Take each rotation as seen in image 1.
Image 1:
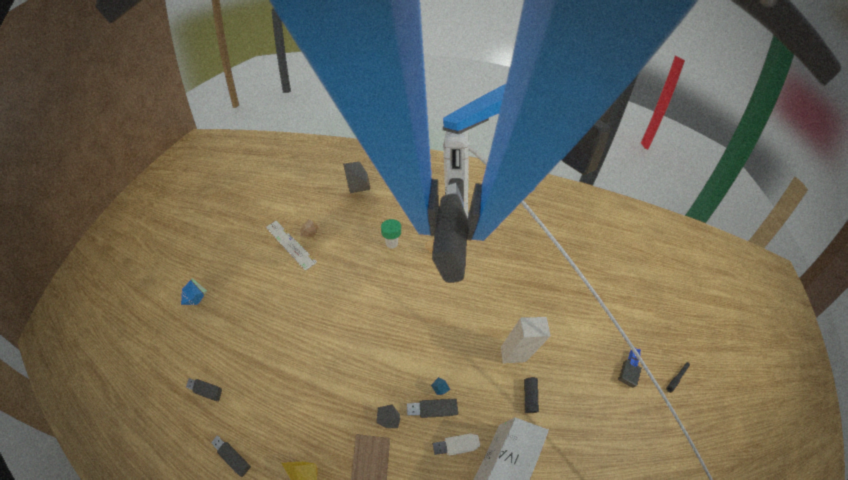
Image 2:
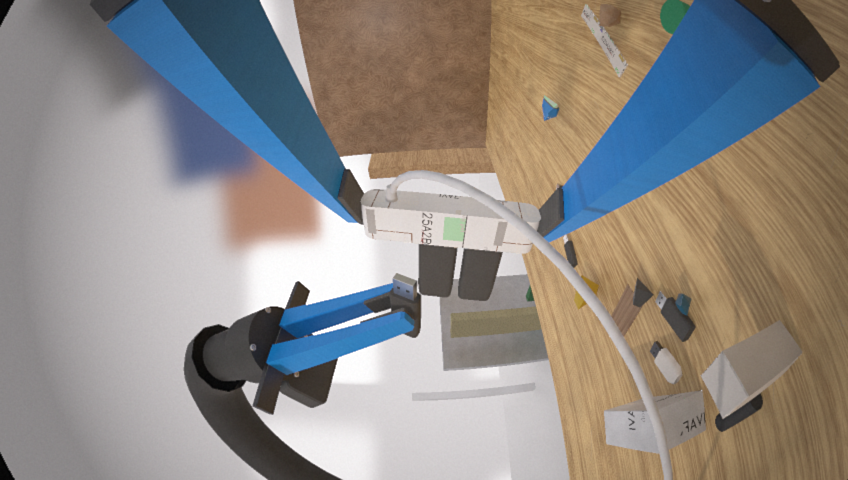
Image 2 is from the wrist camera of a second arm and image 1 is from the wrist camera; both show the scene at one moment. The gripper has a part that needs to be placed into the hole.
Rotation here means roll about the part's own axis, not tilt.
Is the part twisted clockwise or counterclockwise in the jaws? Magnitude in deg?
Counterclockwise, 24 degrees
